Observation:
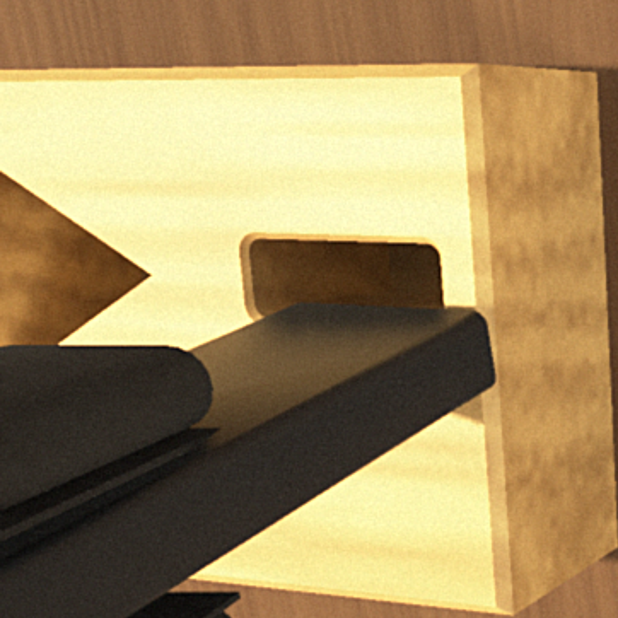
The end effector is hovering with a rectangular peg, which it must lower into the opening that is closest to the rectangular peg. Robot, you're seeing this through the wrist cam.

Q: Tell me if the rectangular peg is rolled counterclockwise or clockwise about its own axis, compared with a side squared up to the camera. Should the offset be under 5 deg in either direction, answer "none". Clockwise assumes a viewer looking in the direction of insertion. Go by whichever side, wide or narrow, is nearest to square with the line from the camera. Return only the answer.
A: clockwise

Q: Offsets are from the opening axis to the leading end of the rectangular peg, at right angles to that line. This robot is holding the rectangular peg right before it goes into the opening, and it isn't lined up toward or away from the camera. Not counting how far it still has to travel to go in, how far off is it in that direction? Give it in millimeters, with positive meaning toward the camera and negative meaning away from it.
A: +8 mm

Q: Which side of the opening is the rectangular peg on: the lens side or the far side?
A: the lens side
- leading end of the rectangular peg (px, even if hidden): (396, 343)
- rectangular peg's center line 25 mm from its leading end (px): (265, 410)
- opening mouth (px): (340, 282)

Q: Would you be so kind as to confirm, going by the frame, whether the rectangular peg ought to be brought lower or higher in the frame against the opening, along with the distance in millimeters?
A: Higher, 9 mm

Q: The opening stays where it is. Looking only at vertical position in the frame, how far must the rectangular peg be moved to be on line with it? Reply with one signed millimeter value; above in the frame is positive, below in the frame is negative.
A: +9 mm
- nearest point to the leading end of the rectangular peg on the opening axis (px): (330, 284)

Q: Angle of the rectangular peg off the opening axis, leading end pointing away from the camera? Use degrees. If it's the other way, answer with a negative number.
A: -3
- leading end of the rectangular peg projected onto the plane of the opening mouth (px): (406, 340)
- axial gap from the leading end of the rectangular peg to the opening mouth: 2 mm

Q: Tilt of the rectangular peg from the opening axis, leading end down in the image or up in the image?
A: up

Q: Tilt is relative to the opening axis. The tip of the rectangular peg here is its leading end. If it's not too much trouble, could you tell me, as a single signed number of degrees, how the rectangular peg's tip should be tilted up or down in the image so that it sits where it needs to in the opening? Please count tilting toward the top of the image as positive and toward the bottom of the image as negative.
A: -9°
